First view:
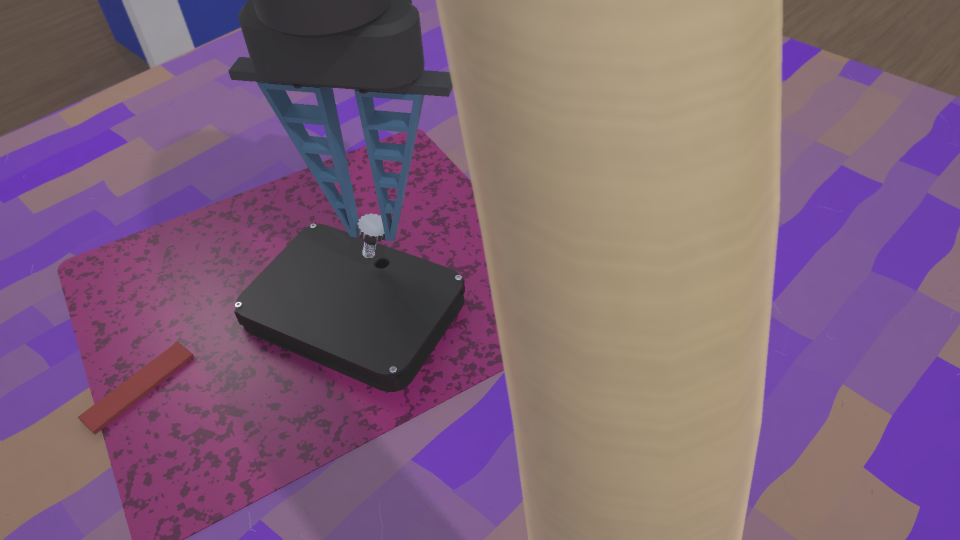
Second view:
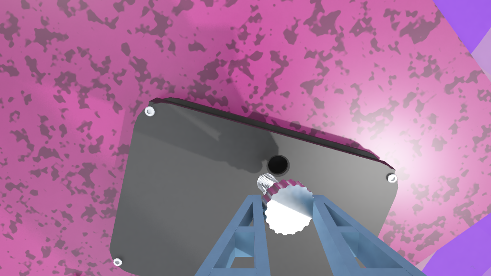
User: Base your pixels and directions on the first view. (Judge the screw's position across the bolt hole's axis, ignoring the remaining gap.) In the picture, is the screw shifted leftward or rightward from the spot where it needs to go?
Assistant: It's shifted leftward.
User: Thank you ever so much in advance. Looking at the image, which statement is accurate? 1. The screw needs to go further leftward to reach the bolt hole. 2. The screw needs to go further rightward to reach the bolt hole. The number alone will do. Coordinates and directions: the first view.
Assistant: 2
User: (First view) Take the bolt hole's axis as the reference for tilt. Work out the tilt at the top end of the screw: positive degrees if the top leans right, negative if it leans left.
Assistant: +14°
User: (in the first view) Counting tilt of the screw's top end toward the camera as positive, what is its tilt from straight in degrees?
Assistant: 7°
